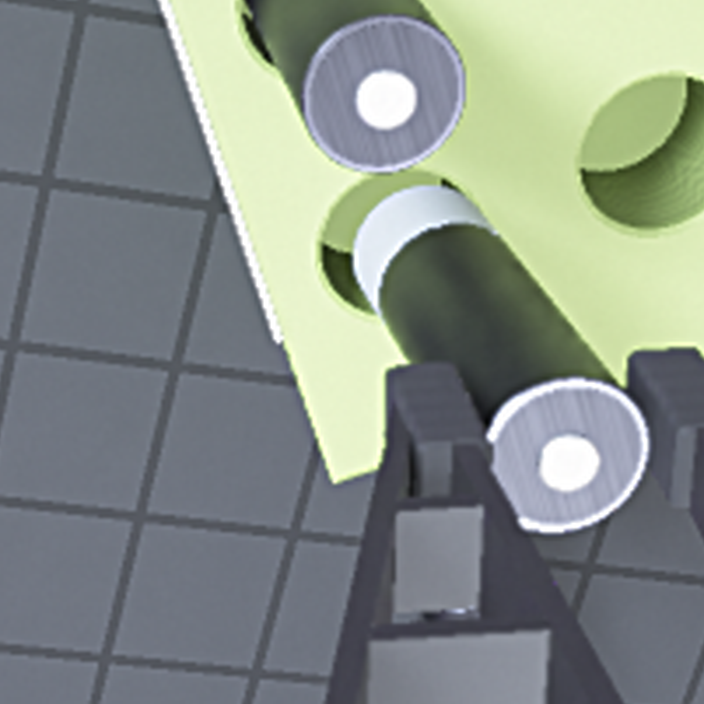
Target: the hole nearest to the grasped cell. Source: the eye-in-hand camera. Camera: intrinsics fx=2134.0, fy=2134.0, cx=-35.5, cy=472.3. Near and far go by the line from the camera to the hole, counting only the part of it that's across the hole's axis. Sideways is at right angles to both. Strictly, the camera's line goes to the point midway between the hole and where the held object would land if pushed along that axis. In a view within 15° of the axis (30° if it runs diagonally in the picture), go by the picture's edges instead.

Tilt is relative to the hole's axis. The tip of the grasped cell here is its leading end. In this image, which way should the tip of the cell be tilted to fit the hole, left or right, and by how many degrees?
Right, 2 degrees
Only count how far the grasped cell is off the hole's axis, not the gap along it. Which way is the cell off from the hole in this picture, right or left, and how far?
Right, 1.7 mm
